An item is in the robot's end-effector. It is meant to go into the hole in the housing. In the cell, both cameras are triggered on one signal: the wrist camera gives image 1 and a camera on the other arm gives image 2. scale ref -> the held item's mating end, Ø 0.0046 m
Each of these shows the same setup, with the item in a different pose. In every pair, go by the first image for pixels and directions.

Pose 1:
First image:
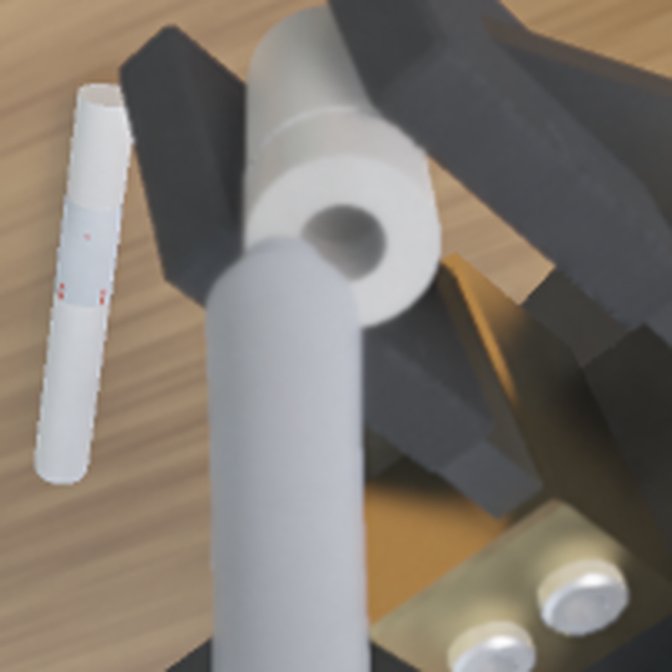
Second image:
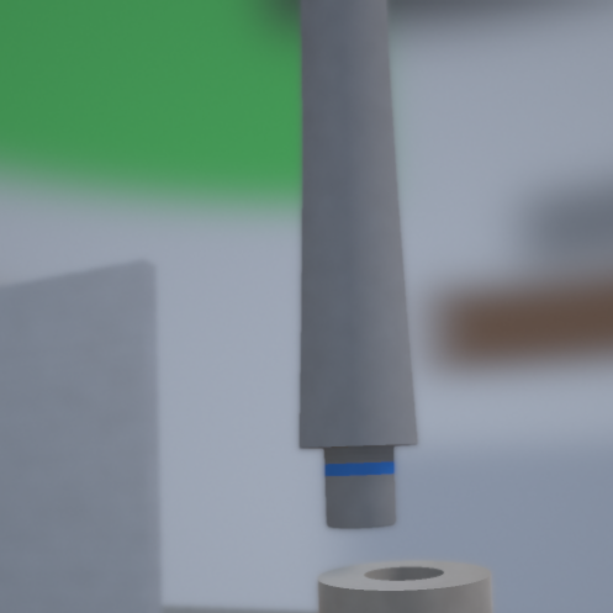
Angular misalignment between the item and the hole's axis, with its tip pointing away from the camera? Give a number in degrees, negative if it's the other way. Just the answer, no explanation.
0
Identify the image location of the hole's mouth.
(342, 244)

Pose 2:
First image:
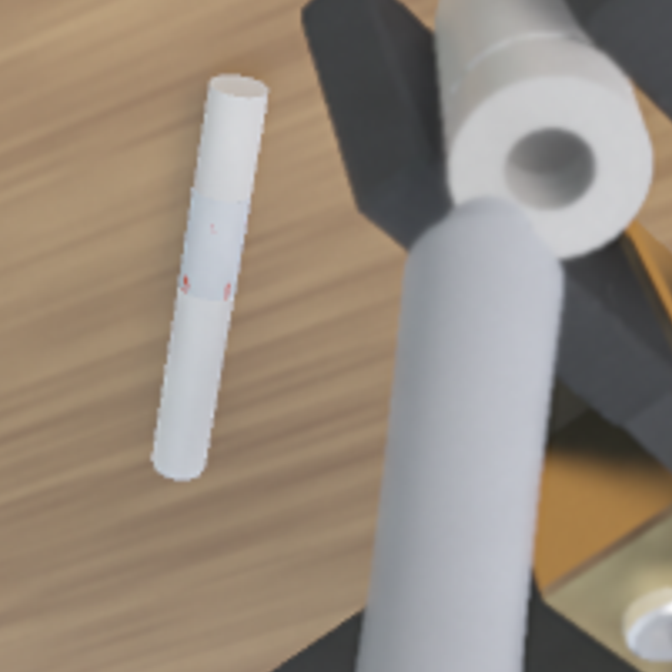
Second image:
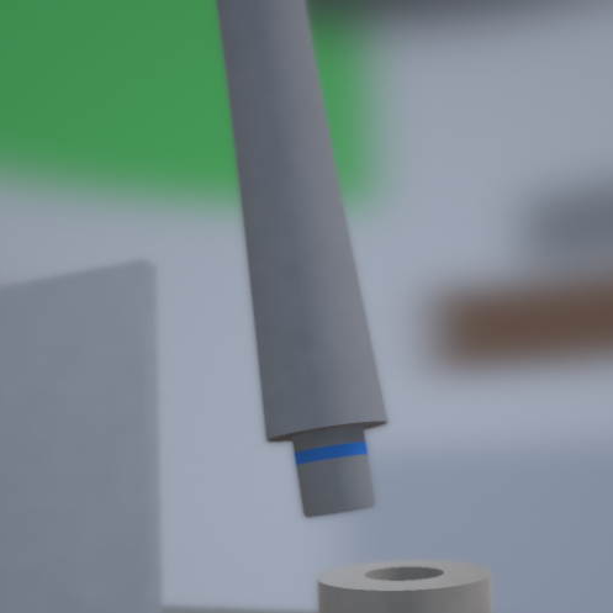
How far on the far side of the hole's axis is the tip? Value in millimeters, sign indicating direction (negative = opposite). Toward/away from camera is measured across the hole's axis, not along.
1.2
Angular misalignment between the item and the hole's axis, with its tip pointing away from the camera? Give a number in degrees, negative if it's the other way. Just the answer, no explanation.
-2
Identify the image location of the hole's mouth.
(550, 169)

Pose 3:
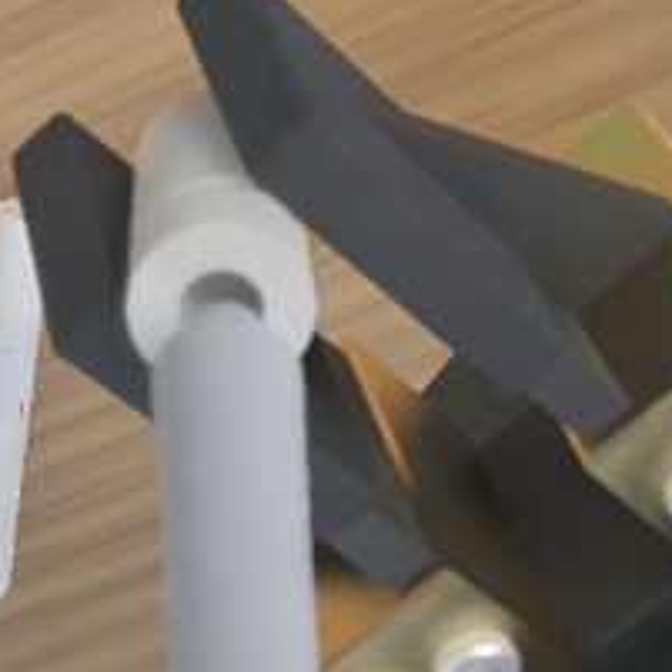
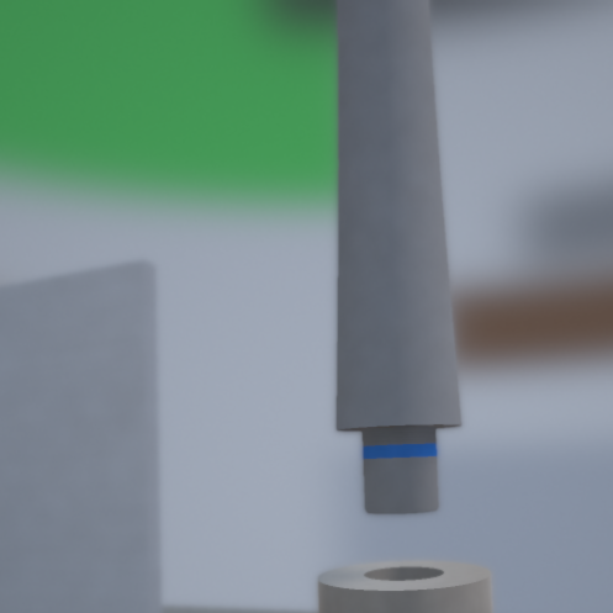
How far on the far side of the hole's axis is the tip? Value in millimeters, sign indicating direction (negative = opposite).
0.0
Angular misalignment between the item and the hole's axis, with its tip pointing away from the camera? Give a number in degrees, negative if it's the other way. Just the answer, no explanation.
0
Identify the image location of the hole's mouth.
(221, 309)

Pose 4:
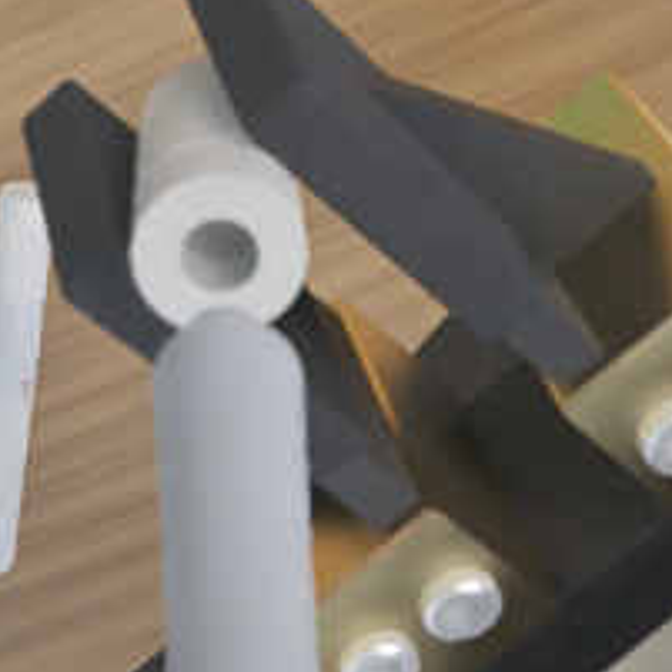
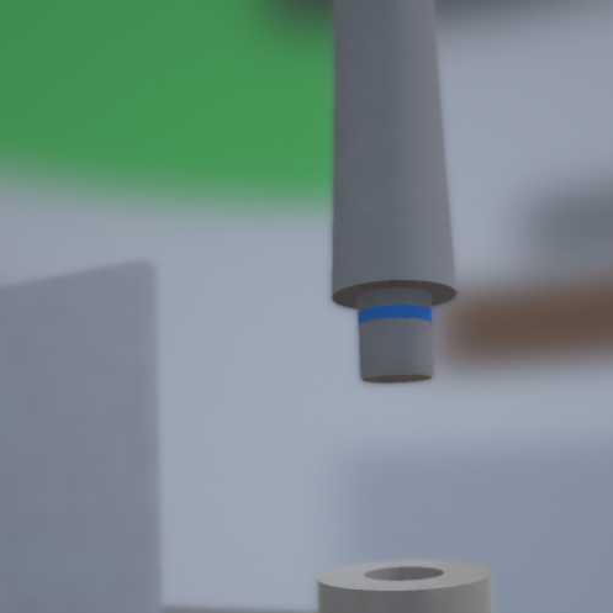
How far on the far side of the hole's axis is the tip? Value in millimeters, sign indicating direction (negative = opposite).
0.0
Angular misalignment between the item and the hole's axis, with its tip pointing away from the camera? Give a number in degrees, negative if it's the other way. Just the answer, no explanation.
0
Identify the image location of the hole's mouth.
(219, 255)
